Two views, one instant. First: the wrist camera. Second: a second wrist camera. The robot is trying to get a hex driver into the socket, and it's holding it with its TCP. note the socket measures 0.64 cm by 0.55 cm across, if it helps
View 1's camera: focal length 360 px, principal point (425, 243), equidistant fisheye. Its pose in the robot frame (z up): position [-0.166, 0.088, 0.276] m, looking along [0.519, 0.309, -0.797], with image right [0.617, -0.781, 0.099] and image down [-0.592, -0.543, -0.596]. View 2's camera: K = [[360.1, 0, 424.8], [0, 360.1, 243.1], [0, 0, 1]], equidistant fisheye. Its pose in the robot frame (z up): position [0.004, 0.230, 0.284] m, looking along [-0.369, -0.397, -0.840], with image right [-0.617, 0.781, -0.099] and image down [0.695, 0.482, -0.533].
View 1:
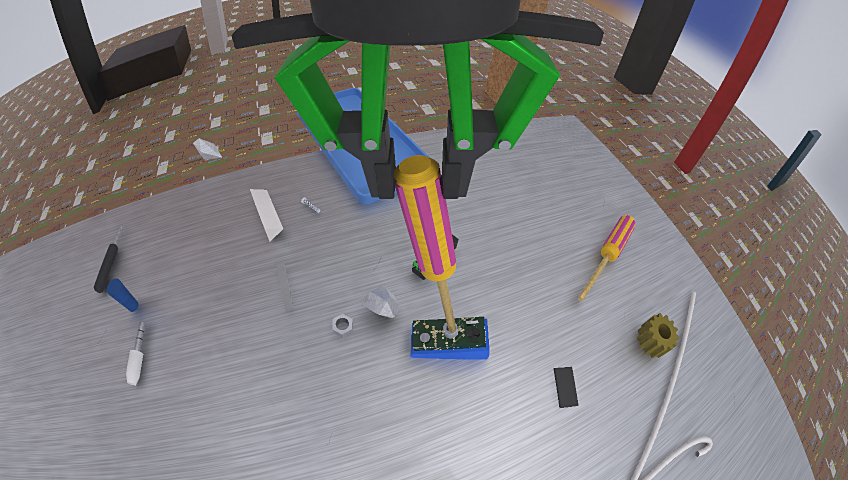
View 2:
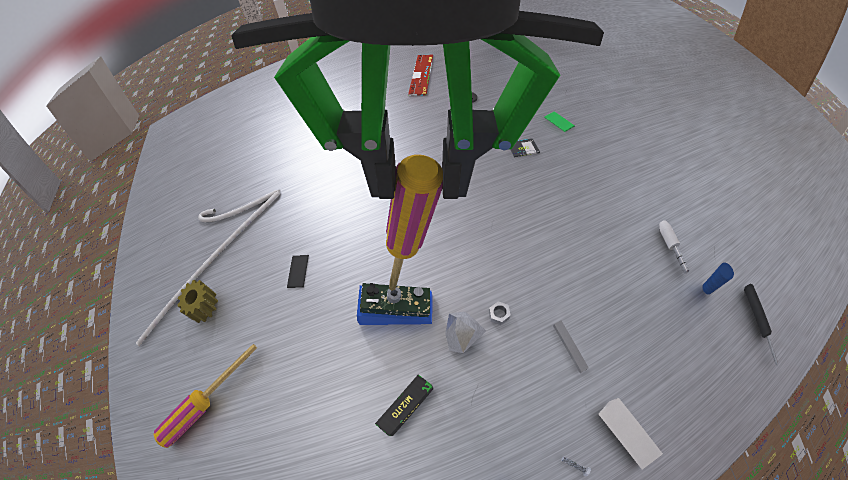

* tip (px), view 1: (452, 329)
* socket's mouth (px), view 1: (450, 327)
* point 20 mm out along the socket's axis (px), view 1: (447, 316)
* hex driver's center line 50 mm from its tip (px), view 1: (444, 291)
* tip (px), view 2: (392, 287)
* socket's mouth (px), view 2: (394, 292)
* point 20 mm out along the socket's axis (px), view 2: (395, 281)
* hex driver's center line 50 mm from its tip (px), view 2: (398, 261)
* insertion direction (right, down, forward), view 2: [-0.14, 0.53, 0.84]
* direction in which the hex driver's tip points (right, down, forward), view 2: [-0.17, 0.45, 0.88]
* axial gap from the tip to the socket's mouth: 3 mm
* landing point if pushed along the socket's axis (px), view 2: (391, 289)
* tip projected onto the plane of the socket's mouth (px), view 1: (452, 331)
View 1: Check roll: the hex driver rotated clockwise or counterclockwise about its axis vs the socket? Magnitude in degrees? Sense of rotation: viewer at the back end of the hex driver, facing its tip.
Can't tell exactly from this view: somewhere between 23° clockwise and 10° counterclockwise. A closer look or another angle would help.
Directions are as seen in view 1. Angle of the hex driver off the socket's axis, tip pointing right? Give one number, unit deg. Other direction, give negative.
1
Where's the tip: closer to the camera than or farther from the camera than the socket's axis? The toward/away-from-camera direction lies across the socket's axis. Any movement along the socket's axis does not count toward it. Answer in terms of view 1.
closer
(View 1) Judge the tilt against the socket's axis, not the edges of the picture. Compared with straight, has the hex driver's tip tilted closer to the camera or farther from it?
Closer to the camera.
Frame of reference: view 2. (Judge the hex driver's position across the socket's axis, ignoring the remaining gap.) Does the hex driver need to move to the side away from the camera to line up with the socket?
No
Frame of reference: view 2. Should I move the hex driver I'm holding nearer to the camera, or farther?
I should move it nearer.
